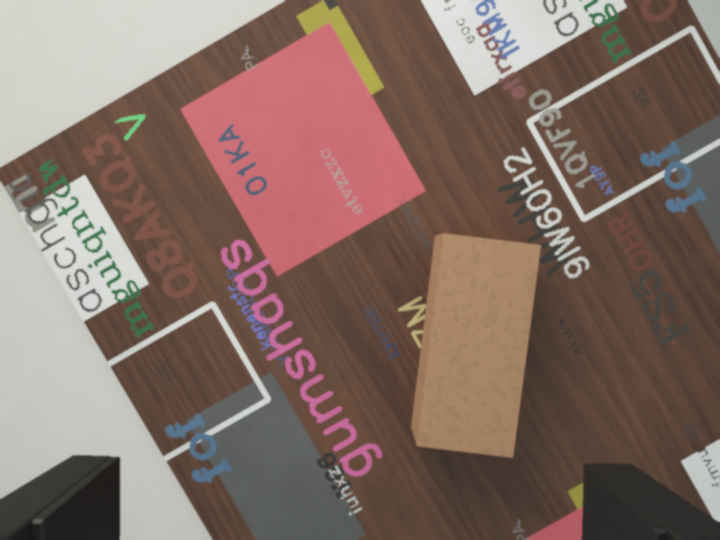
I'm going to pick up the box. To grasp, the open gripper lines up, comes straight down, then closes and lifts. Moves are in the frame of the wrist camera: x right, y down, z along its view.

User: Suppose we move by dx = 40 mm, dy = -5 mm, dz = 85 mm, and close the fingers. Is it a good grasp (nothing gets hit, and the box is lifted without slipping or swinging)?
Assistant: Yes

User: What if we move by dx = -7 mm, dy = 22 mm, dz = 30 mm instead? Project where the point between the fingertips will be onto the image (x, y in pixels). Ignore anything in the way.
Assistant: (328, 537)

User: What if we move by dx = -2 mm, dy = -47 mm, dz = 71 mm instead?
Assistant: (348, 287)

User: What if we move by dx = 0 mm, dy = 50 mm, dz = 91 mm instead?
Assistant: (355, 520)
